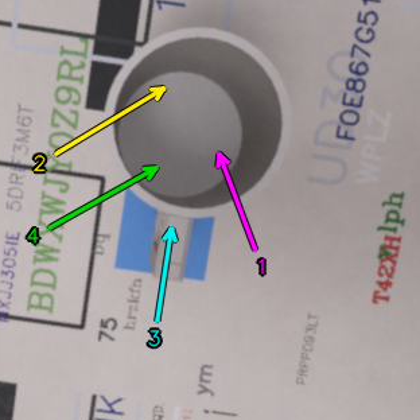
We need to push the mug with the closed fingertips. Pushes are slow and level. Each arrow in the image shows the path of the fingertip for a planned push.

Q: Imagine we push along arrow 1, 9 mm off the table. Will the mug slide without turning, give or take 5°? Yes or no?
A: No
